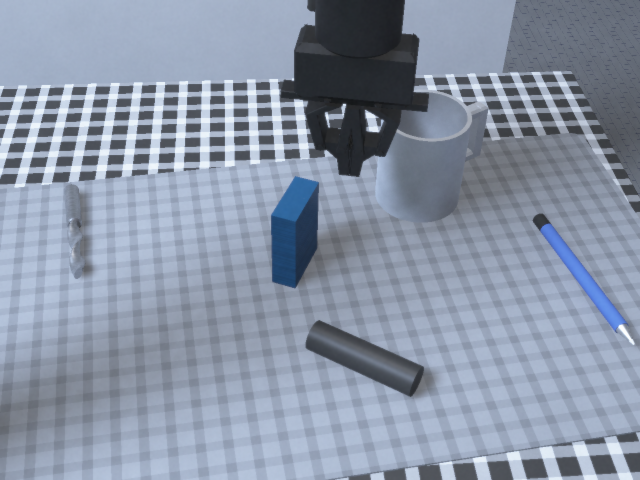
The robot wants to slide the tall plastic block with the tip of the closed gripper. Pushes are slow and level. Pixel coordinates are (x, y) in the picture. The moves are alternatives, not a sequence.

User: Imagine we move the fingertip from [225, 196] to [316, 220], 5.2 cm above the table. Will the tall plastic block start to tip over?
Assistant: Yes

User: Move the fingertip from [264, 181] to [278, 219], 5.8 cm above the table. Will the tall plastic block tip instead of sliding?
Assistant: Yes.
